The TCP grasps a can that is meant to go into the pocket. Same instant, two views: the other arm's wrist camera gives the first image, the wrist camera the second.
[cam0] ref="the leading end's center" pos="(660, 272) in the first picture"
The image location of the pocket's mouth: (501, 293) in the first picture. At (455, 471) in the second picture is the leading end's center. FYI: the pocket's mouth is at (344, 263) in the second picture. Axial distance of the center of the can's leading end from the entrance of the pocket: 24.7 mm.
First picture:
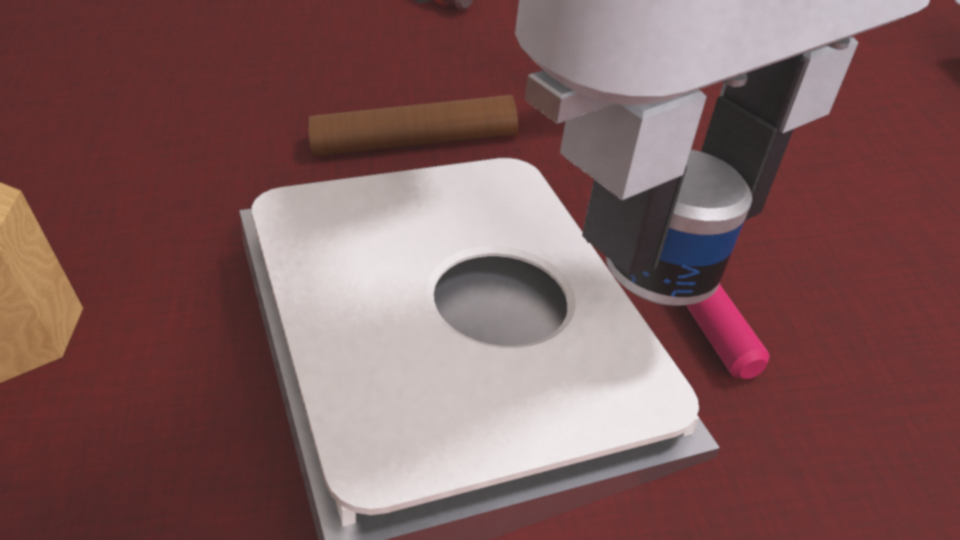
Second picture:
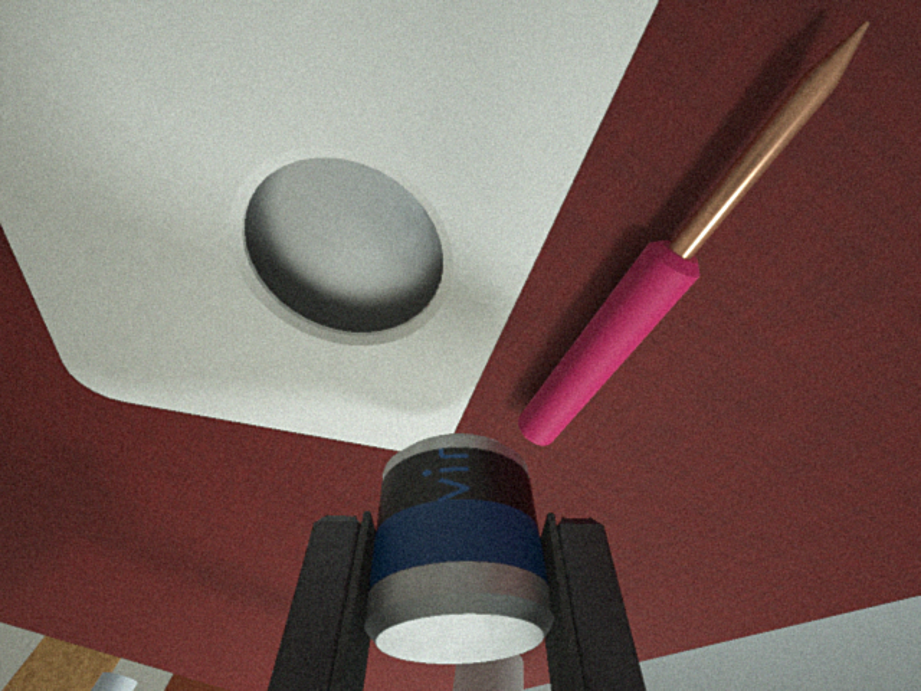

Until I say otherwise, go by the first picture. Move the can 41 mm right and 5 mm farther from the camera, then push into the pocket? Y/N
No. That move goes the wrong way. Shift the can 41 mm left and 5 mm farther from the camera. Then slide it straight in.

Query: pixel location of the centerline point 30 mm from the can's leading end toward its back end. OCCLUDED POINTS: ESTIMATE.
(692, 176)

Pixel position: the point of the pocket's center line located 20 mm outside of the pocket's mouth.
(509, 240)

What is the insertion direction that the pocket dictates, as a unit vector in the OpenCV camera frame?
[-0.09, 0.75, 0.65]

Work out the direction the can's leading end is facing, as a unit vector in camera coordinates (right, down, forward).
[-0.12, 0.76, 0.63]

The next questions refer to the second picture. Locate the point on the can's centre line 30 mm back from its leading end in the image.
(460, 641)

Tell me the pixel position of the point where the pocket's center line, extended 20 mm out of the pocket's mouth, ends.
(317, 325)

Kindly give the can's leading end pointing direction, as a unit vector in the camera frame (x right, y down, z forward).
[-0.03, -0.66, 0.75]

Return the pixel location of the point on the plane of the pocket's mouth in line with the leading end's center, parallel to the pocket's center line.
(457, 385)

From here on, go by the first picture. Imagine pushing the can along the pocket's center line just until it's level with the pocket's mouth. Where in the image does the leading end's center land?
(640, 337)

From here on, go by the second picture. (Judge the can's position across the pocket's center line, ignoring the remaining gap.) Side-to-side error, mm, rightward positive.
29 mm
